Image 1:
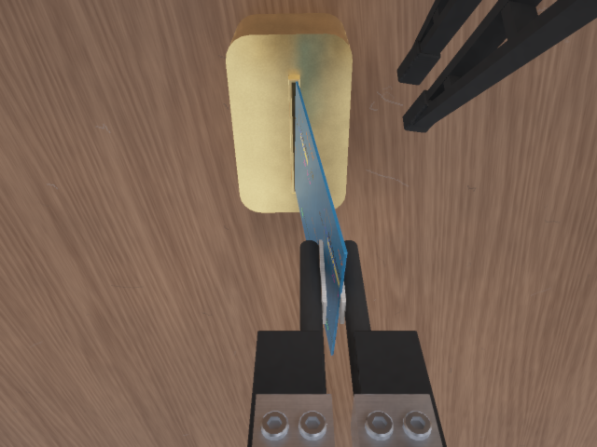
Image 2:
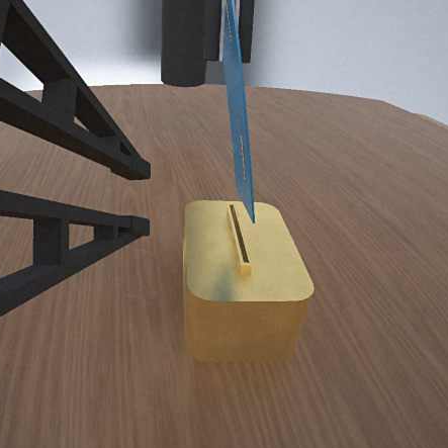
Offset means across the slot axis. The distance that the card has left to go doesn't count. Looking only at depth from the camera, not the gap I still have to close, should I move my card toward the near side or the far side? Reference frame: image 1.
Toward the far side.
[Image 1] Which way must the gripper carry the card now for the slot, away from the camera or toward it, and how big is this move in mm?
Away from the camera, 10.2 mm.
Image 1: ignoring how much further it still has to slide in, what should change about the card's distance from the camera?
make it farther
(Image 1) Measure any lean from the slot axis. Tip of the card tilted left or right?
Left
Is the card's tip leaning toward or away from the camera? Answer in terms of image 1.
It's leaning toward the camera.
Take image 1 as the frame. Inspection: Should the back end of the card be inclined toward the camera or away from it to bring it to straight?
The back end should be inclined 10.3° toward the camera.
